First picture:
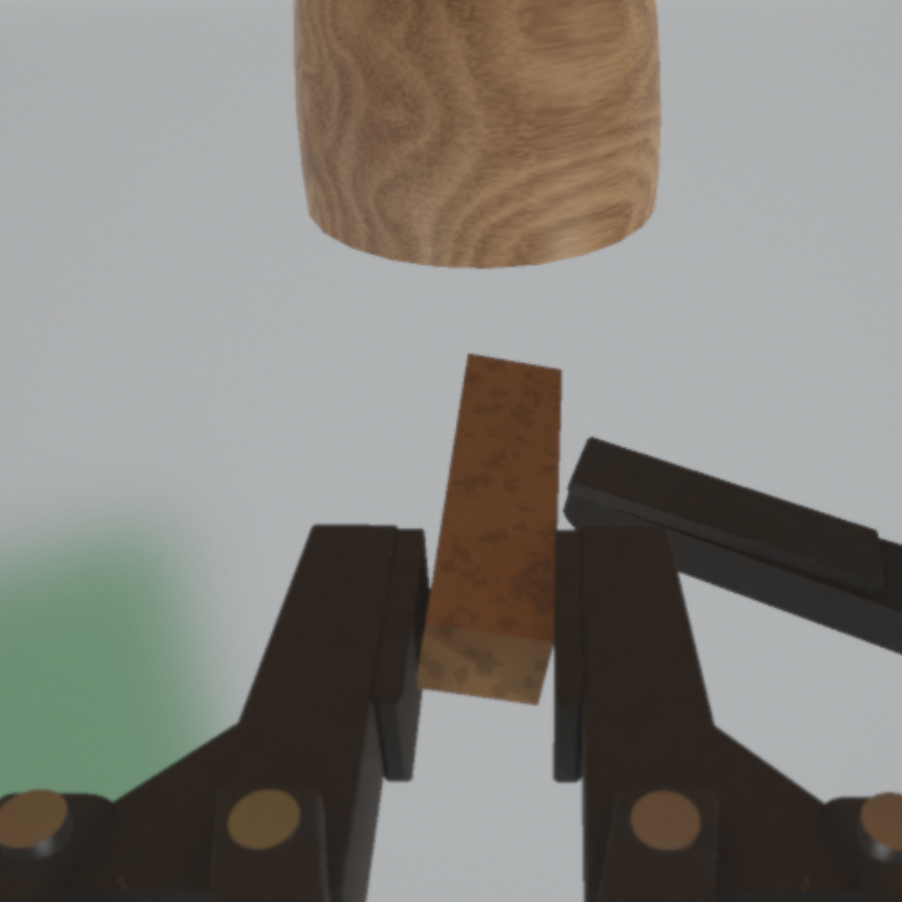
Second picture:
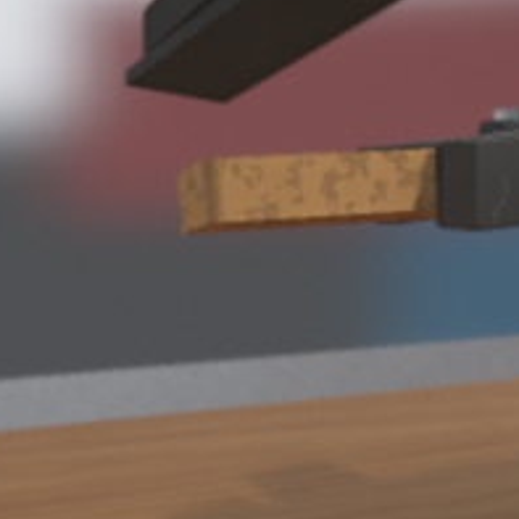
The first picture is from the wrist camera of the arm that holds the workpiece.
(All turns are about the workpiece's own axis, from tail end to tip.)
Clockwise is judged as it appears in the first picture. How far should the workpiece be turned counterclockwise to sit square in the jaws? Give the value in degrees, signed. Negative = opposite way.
10
